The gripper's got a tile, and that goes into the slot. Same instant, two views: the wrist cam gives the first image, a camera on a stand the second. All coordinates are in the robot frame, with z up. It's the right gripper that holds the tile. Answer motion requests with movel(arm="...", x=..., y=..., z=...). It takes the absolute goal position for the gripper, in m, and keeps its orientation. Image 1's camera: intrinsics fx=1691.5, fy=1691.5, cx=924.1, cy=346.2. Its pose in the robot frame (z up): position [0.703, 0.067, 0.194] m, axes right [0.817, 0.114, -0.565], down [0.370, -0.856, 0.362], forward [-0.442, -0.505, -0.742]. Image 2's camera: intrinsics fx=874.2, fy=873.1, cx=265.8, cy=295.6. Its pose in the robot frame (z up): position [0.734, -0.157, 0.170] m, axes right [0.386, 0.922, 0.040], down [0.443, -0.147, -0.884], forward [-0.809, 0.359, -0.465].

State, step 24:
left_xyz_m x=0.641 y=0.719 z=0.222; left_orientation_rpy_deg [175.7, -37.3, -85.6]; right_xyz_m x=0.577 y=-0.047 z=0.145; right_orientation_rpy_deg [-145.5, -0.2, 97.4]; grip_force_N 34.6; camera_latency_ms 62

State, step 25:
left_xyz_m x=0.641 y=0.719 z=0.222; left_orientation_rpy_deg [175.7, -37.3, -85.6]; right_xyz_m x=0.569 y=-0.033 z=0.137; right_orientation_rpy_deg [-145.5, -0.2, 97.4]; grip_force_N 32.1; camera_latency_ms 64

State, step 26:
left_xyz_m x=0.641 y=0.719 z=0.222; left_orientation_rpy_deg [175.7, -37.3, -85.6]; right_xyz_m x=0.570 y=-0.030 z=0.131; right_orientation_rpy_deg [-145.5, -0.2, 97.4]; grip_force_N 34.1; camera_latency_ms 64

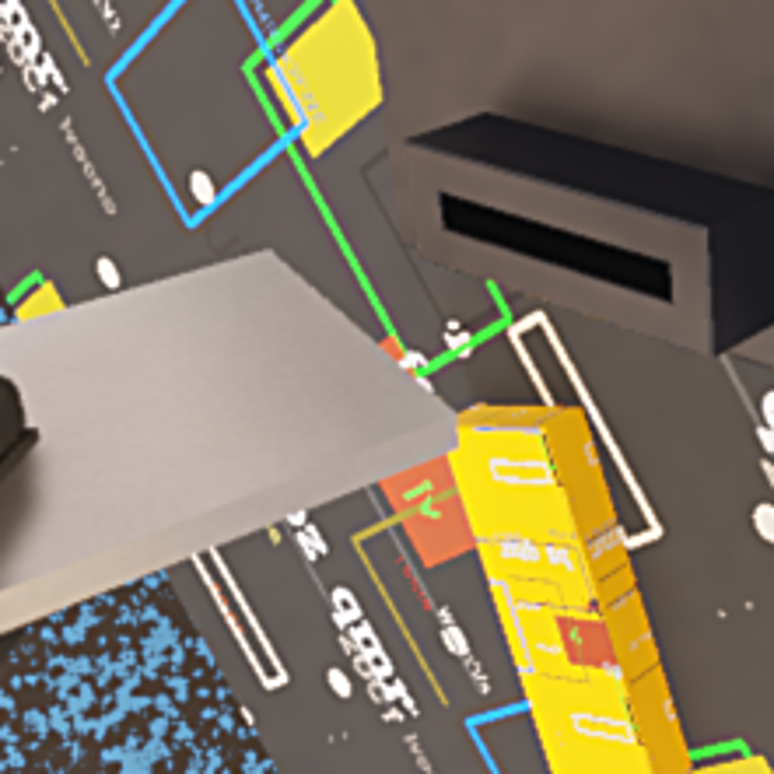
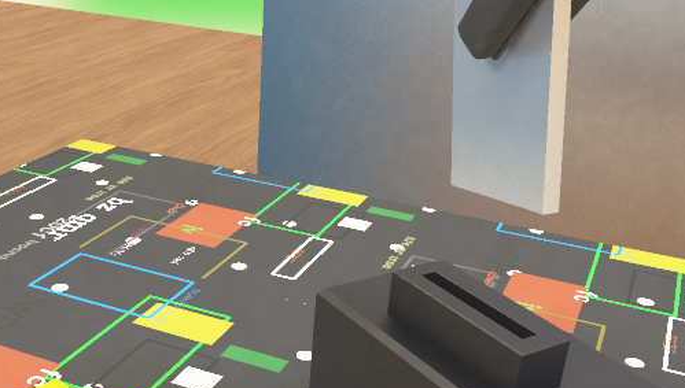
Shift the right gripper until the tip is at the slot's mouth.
movel(arm="right", x=0.568, y=-0.030, z=0.102)

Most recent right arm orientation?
[-145.5, -0.2, 97.4]

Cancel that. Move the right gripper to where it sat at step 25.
movel(arm="right", x=0.569, y=-0.033, z=0.137)
